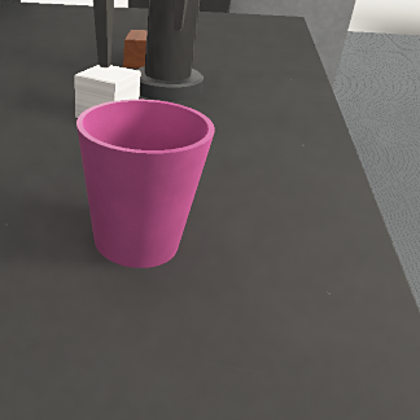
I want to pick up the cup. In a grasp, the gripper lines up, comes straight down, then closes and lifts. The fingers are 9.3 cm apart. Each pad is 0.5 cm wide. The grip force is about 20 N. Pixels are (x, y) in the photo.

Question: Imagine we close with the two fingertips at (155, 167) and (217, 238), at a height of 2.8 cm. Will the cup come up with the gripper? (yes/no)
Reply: no
